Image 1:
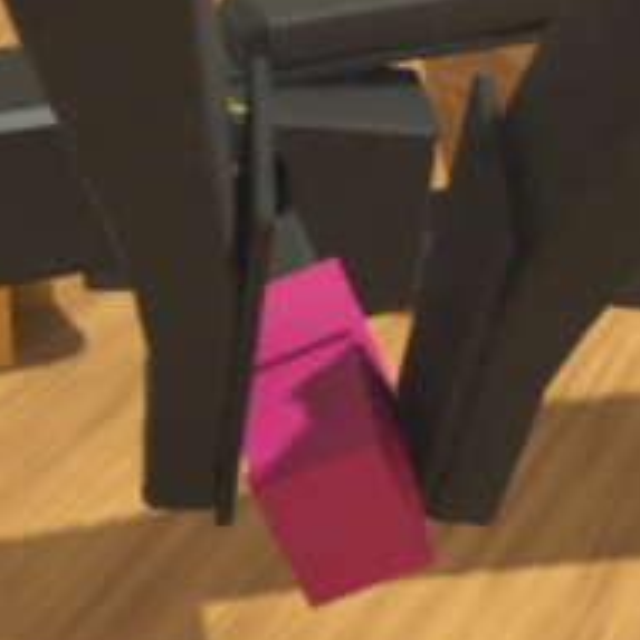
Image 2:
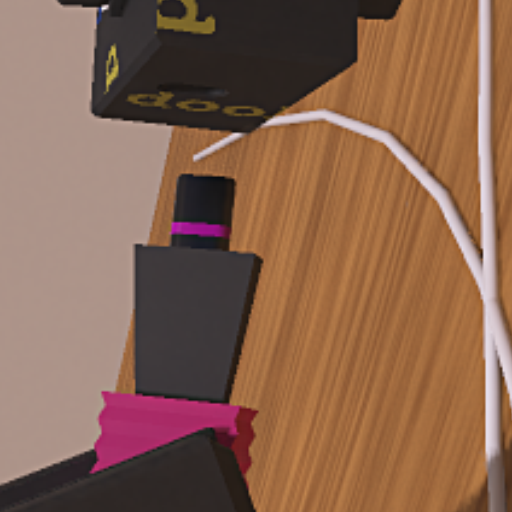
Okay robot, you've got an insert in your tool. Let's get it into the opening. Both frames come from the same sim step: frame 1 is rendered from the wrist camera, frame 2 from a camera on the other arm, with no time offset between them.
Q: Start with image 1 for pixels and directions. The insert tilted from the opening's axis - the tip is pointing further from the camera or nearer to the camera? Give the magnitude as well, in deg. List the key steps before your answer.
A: Tip at [291, 247]
30 mm back along its center line: [322, 410]
If it were straight, that would be at [319, 431]
The difference has a component of 19.5 px nearer to the camera
At about 12.3 px/mm, that's 19.5 / 12.3 = 1.6 mm
Its rear end leans asin(1.6 / 30) = 3° that way, so its tip points further from the camera
Answer: 3° further
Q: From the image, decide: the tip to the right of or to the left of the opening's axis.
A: Right
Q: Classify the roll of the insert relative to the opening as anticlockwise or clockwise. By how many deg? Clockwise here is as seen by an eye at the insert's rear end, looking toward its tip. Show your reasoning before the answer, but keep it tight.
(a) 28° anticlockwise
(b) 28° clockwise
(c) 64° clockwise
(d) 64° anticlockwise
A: Across its tip, its midline runs from [277, 253] to [306, 241]
Matched to the opening, that would run from [276, 246] to [307, 248]
So it's rolled about 28° anticlockwise
Answer: a
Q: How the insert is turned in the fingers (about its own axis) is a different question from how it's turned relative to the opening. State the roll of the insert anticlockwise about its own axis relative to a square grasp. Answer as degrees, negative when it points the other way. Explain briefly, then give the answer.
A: Across its tip, its midline runs from [277, 253] to [306, 241]
Square in the fingers, that would run from [276, 246] to [307, 248]
So it's rolled about 28° anticlockwise
Answer: +28
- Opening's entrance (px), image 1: [270, 190]
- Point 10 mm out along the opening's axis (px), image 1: [277, 238]
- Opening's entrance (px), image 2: [192, 90]
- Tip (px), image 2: [206, 178]
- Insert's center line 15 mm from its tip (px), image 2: [188, 339]
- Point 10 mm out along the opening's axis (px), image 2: [186, 194]
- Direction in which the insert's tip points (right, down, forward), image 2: [0.12, -0.98, 0.13]
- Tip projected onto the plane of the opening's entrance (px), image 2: [211, 88]
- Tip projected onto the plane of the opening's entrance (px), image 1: [285, 206]
